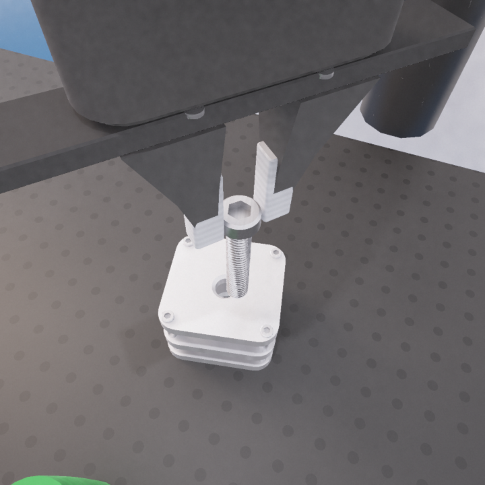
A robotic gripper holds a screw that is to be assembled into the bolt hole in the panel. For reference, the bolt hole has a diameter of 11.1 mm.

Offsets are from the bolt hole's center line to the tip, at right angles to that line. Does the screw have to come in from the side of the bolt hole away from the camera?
No
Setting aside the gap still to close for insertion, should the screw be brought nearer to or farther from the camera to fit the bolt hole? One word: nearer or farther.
farther
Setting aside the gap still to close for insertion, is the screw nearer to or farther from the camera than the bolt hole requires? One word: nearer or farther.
nearer
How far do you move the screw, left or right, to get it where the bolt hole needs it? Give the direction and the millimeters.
5.4 mm left
